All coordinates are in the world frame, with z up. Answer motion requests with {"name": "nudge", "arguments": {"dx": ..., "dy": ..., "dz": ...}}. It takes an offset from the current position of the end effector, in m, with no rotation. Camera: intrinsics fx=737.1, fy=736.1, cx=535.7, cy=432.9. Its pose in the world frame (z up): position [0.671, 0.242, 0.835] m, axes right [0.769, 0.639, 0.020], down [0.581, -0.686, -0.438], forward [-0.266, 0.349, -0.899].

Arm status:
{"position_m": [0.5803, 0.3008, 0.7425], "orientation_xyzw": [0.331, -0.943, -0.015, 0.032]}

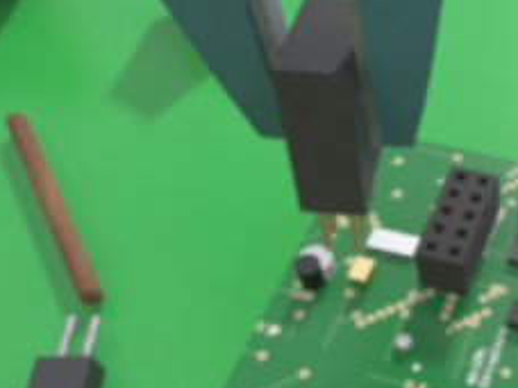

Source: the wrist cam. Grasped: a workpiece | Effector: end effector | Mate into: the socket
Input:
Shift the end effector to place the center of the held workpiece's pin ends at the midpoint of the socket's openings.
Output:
{"name": "nudge", "arguments": {"dx": 0.0065, "dy": 0.0213, "dz": -0.0123}}
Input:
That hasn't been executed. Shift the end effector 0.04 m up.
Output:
{"name": "nudge", "arguments": {"dx": 0.0000, "dy": 0.0000, "dz": 0.0400}}
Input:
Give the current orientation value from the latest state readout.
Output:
[0.331, -0.943, -0.015, 0.032]
